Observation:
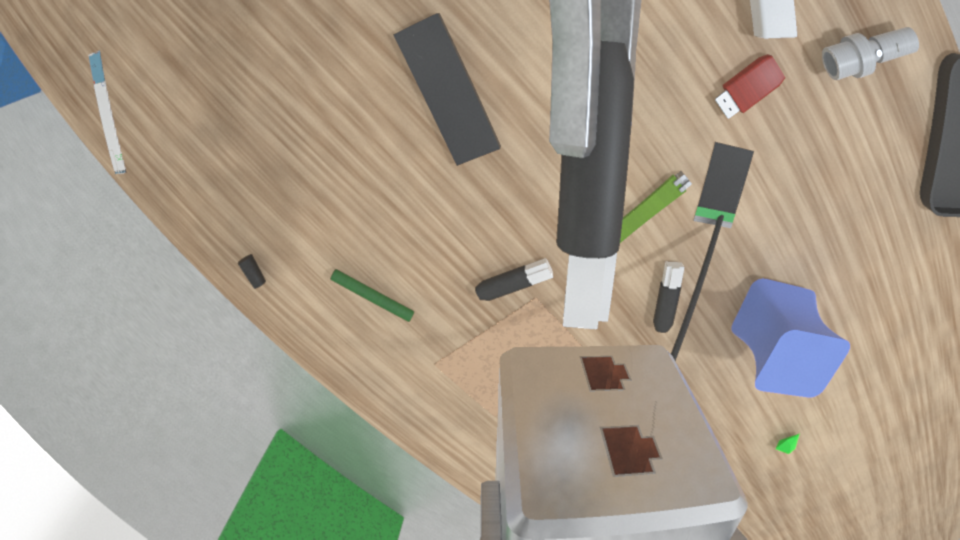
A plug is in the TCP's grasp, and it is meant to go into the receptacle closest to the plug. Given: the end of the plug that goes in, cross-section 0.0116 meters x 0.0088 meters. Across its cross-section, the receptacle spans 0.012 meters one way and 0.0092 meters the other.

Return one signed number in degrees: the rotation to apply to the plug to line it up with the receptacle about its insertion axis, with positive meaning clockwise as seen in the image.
-10.4
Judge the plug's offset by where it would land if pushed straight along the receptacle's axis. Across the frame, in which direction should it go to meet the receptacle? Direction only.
right
